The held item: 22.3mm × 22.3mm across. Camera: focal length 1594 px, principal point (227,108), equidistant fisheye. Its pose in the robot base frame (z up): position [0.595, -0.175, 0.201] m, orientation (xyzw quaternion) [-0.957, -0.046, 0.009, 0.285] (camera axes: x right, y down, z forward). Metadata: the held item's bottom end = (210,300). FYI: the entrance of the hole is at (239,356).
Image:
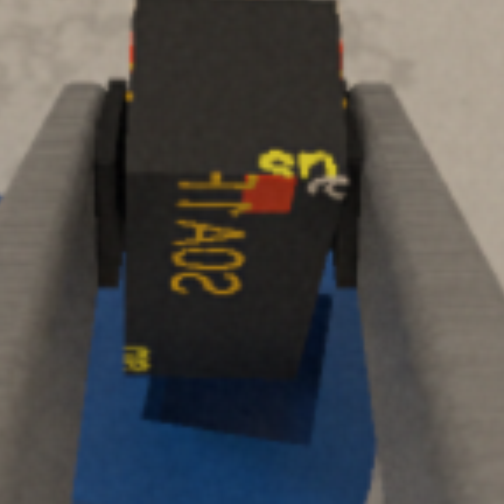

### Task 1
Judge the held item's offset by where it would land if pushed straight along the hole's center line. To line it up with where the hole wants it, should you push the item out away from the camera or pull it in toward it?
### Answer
Pull in

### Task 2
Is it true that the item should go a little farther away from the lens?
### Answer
No

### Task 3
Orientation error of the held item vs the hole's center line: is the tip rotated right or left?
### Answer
left

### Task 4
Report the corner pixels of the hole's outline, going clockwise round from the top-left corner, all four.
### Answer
(172,270), (333,295), (310,446), (141,419)

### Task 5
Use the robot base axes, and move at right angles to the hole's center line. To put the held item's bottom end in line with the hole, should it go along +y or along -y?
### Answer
-y

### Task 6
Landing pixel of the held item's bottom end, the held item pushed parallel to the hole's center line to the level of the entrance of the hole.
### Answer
(210,330)

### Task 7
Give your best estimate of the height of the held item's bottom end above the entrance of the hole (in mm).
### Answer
9 mm

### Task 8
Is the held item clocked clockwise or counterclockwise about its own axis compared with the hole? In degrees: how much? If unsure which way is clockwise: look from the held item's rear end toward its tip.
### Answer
counterclockwise, 10 deg

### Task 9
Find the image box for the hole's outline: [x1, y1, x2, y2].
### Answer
[141, 270, 333, 446]

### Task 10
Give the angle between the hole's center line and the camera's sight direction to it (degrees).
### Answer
24 deg

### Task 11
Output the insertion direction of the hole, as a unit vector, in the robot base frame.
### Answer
[0.00, 0.00, -1.00]

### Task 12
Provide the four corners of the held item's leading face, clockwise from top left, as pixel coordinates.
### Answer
(129,224), (292,228), (294,380), (124,376)

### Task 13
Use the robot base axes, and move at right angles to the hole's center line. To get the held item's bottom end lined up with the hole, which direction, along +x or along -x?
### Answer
+x

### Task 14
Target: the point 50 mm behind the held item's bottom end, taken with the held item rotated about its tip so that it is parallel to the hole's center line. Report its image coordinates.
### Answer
(210,93)

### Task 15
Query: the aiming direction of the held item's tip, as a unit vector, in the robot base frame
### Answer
[-0.05, 0.03, -1.00]

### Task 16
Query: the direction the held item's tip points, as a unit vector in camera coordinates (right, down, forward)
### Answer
[-0.06, 0.51, 0.86]

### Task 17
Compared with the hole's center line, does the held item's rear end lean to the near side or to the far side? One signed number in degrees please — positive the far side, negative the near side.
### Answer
-2

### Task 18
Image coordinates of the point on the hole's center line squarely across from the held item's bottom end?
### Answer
(240,327)
